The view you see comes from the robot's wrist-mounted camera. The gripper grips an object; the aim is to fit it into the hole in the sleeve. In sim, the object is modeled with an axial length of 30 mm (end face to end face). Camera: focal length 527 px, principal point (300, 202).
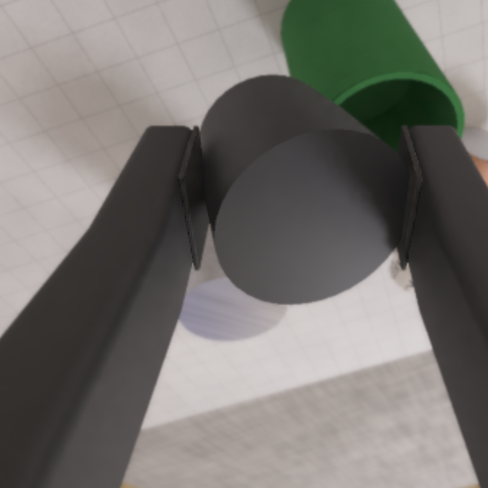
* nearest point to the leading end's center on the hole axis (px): (393, 154)
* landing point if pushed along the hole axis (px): (265, 128)
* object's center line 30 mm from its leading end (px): (318, 225)
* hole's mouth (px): (387, 141)

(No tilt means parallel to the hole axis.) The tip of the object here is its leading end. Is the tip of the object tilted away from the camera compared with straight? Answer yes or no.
yes

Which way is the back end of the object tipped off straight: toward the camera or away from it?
The back end is tipped toward the camera.

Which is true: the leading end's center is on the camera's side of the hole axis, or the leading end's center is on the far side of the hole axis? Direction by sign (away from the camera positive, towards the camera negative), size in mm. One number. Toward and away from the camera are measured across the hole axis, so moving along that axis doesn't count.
-13.2

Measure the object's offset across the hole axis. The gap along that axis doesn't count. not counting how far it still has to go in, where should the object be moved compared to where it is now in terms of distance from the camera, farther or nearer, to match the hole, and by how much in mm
farther, 13.2 mm

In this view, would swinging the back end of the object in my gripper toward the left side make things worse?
No
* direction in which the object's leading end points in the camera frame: [-0.31, -0.52, 0.79]
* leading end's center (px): (267, 141)
